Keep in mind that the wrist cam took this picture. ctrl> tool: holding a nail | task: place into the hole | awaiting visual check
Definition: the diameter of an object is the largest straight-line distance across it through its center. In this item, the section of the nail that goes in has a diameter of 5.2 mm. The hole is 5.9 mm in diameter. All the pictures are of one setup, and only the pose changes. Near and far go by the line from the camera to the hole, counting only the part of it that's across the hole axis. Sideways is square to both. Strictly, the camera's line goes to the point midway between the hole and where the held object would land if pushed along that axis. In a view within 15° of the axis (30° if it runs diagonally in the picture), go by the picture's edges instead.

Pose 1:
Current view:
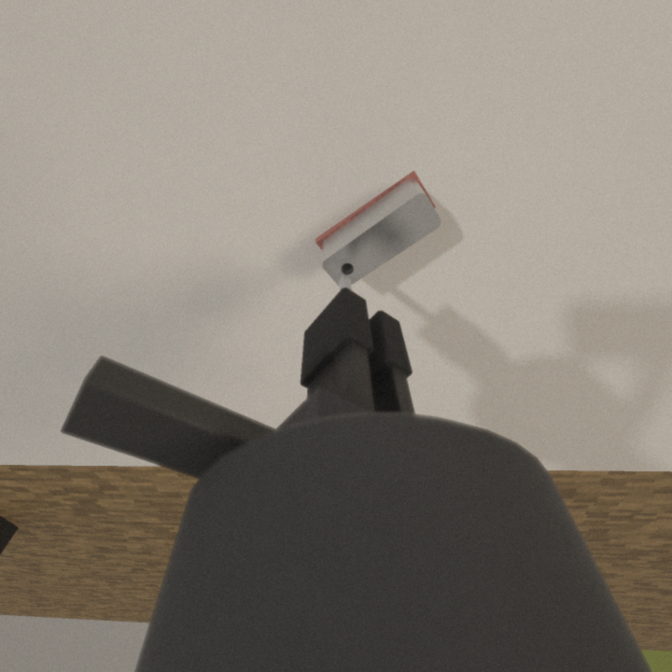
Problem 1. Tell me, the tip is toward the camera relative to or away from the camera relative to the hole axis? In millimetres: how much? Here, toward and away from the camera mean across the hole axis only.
Away, 2 mm
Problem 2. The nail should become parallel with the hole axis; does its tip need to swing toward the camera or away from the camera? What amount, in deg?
Toward, 2°
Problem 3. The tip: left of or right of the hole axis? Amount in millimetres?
Left, 2 mm
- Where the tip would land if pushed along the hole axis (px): (343, 273)
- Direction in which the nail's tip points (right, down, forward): [-0.05, -0.58, 0.81]

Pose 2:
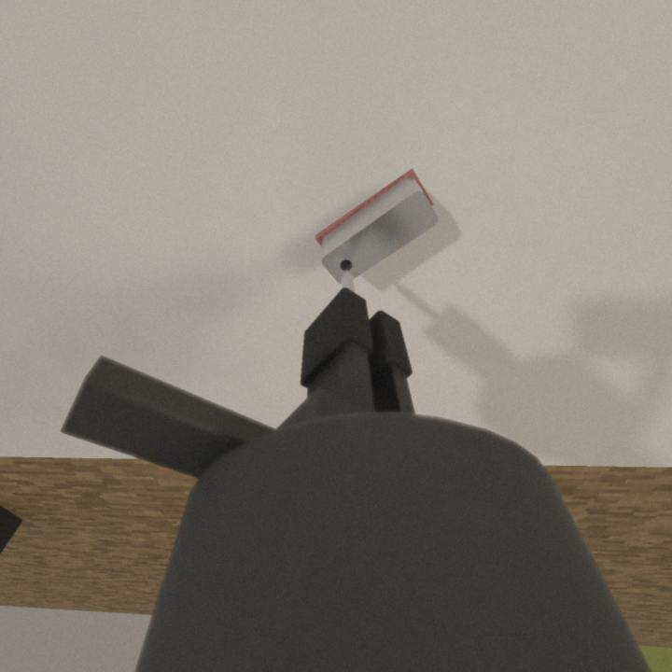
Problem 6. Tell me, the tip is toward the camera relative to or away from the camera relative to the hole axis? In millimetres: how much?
0 mm
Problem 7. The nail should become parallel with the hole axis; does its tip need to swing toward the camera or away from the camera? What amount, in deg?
0°
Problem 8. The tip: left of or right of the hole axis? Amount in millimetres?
0 mm
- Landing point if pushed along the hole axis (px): (346, 265)
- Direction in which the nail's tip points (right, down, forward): [-0.02, -0.62, 0.79]

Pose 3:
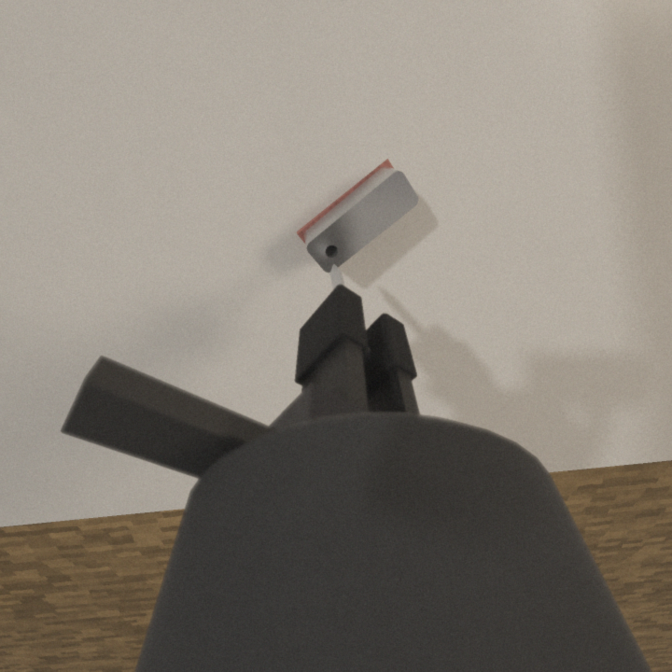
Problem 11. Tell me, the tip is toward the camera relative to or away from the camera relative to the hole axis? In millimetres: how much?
Away, 4 mm
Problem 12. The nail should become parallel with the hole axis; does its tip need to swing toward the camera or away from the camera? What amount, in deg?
Away, 10°
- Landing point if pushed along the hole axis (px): (332, 259)
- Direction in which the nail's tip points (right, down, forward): [-0.11, -0.65, 0.76]

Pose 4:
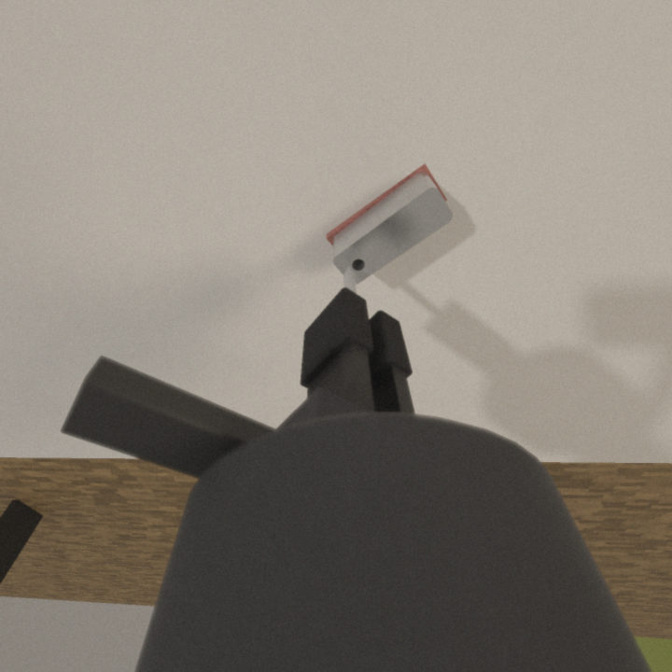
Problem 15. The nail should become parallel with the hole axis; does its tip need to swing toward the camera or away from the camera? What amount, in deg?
Away, 1°
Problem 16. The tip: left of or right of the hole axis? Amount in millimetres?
Left, 4 mm
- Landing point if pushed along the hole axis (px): (348, 265)
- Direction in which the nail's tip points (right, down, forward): [0.01, -0.65, 0.76]

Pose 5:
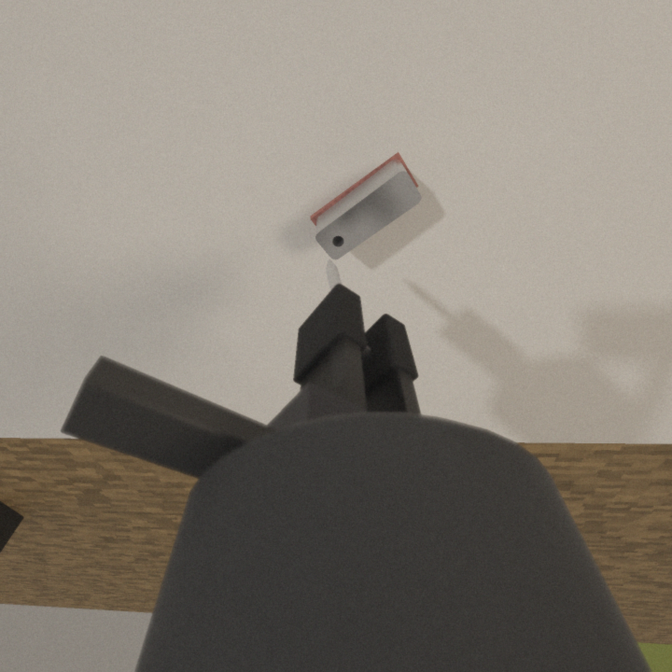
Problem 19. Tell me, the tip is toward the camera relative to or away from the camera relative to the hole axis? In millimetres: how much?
Toward, 4 mm
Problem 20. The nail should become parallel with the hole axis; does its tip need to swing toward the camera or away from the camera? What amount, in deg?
Away, 6°
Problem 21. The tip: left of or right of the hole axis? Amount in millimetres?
Left, 5 mm
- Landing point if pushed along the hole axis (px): (328, 234)
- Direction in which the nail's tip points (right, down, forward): [-0.15, -0.69, 0.71]

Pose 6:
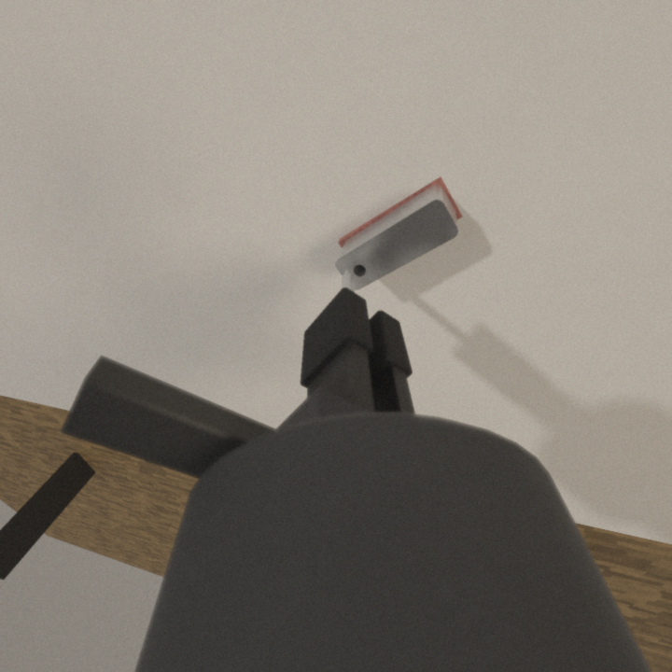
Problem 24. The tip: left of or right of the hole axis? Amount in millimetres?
Left, 6 mm
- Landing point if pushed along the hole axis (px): (347, 269)
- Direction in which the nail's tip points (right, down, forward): [-0.02, -0.62, 0.79]

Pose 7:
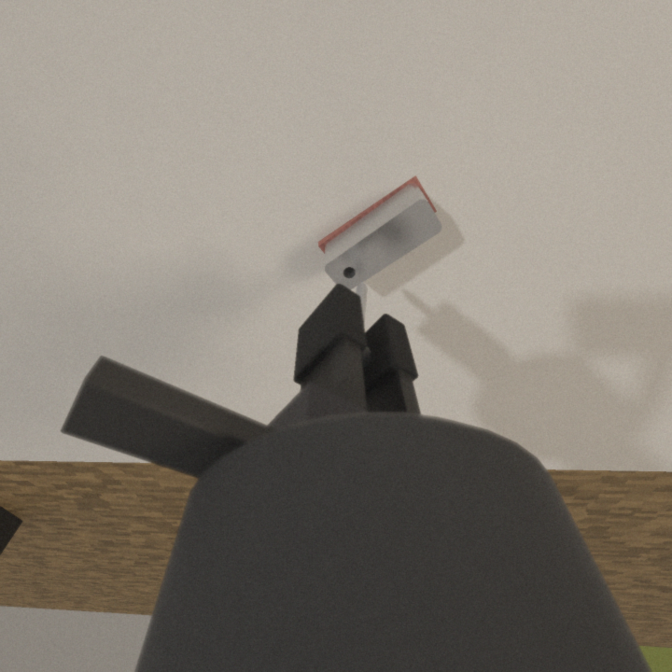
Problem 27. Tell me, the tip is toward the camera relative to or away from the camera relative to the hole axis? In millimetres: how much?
Away, 4 mm
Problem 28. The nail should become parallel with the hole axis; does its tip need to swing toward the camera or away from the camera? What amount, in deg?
Toward, 7°
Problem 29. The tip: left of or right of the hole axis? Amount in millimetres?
Right, 6 mm
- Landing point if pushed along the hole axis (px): (362, 278)
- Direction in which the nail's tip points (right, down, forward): [0.11, -0.53, 0.84]
